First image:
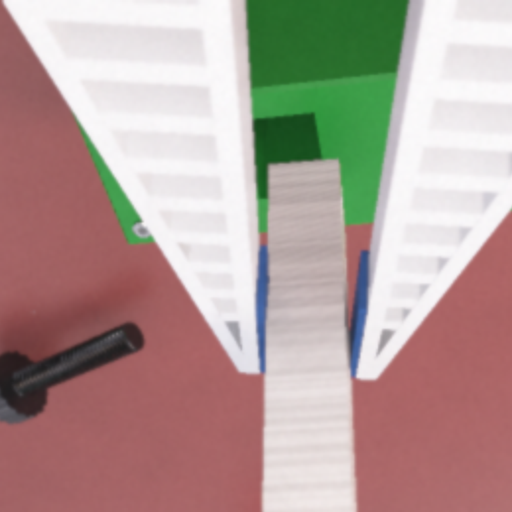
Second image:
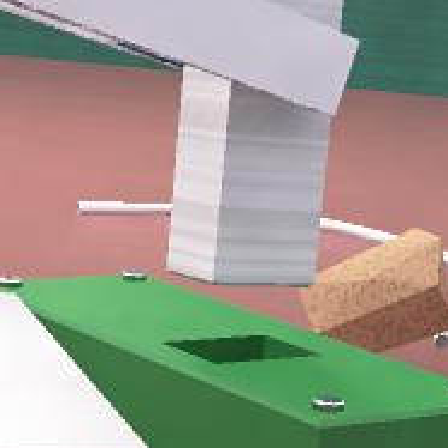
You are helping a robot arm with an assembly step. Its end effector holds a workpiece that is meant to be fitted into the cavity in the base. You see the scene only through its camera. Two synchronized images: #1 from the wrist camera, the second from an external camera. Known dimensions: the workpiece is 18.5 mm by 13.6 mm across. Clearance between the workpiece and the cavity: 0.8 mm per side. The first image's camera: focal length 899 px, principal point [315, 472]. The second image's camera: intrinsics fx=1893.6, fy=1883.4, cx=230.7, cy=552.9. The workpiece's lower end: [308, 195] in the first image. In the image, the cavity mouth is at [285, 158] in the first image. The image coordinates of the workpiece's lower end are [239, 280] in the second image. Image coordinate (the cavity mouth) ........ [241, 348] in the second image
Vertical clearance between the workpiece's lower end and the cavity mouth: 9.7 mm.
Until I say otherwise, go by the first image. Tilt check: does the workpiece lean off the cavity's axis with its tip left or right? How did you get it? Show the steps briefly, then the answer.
Tip at [308, 195]
50 mm back along its center line: [311, 398]
If it were straight, that would be at [297, 389]
The difference has a component of 14.6 px right
At about 5.71 px/mm, that's 14.6 / 5.71 = 2.6 mm
Its rear end leans asin(2.6 / 50) = 3° that way, so its tip points left
Answer: left

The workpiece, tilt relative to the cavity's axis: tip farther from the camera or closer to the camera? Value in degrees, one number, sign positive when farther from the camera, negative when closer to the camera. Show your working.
If it were straight, the workpiece would be seen about 40° from end-on
It's seen about 43° from end-on
Its rear end leans 43 - 40 = 3° farther from the camera, so its tip points closer to the camera
Answer: -3

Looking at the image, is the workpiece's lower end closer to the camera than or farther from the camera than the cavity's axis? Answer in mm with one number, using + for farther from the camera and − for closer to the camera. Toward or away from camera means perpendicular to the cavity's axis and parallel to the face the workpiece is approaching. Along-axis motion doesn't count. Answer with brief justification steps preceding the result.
The first image: tip at [308, 195], cavity at [285, 158]
The second image: tip at [239, 280], cavity at [241, 348]
Let g be the gap along the axis, d the offset away from the first image's camera, and s the offset to the right in the first image
s ≈ 5.3 mm
In the first image it looks 6.8 mm out along the axis: 0.62 g + 0.79 d - 0.02 s = 6.8
In the second image it looks 10.6 mm out along the axis: 0.98 g + 0.08 d + 0.19 s = 10.6
Solving: g = 9.7 mm, d = 1.1 mm
Answer: 1.1

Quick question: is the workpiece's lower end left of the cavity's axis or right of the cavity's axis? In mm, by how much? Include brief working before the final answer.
Tip at [308, 195], cavity at [285, 158]
Gap along the axis ≈ 9.7 mm
Pushed straight in, it lands at [310, 164]
Its miss has a component of 25.2 px right
Scale that way ≈ 4.79 px/mm
Offset = 25.2 / 4.79 = 5.3 mm
Answer: right, 5.3 mm

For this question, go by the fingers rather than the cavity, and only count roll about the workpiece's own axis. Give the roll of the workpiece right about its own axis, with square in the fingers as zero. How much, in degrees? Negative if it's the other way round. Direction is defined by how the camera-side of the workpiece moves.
-7
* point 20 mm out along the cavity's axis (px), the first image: [280, 224]
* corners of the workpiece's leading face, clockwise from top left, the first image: [272, 164], [335, 159], [341, 224], [283, 229]
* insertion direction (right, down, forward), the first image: [0.04, -0.84, 0.54]
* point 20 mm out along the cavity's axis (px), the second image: [251, 219]
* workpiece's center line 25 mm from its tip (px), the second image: [255, 117]
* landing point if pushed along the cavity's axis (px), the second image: [235, 341]

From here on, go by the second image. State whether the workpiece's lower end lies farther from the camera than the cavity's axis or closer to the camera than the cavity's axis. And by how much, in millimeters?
farther, 5.3 mm

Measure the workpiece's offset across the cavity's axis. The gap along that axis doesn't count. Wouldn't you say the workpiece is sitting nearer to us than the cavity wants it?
No

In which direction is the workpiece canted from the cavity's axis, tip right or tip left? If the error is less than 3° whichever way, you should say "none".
none
